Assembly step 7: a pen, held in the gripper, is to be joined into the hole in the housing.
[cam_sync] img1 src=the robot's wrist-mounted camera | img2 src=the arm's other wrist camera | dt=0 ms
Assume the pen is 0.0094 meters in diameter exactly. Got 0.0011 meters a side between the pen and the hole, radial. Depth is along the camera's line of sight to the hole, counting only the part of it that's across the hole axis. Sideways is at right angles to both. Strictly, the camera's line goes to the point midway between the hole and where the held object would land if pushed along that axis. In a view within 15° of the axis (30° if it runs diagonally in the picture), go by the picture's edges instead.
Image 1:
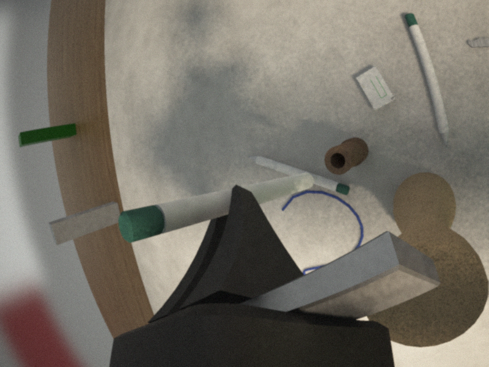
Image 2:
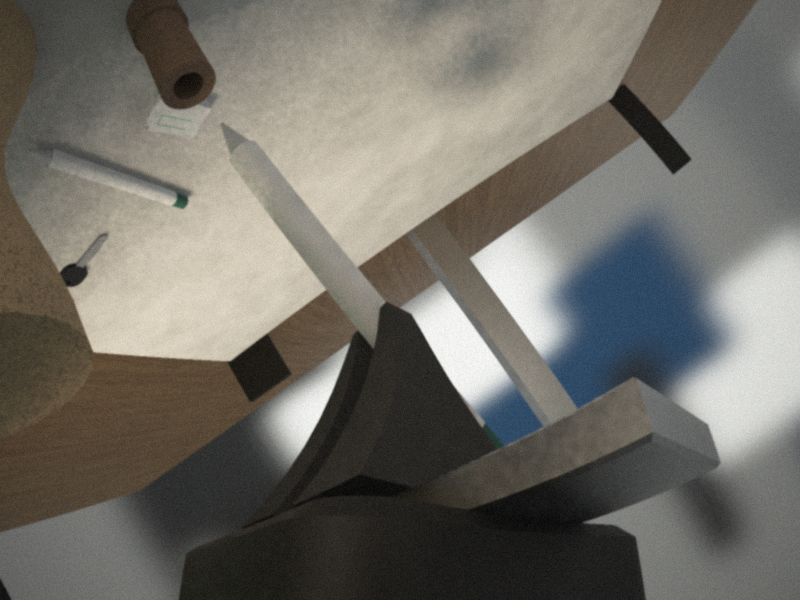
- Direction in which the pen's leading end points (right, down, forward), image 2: [-0.63, -0.77, 0.09]
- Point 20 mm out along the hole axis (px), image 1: (329,165)
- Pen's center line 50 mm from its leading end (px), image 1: (271,190)
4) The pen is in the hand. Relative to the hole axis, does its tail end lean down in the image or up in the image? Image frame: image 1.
Up
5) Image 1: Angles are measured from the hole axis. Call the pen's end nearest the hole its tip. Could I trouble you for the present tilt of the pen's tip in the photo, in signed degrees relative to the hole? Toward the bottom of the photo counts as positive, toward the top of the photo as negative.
+7.0°
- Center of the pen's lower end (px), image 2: (221,123)
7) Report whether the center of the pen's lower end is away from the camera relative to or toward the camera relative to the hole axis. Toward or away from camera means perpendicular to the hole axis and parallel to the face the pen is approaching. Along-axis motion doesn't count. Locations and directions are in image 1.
Away
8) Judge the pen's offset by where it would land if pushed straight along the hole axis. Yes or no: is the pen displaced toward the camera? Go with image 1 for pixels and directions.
No
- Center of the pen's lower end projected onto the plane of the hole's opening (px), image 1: (332,168)
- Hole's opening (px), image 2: (188,85)
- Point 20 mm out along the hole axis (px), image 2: (205,118)
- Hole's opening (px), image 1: (337,160)
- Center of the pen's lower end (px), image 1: (316,178)
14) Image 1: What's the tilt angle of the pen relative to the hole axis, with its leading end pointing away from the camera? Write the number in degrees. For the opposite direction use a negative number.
-1.0
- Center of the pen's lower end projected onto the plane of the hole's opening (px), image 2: (190,68)
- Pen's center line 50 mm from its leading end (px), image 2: (316,246)
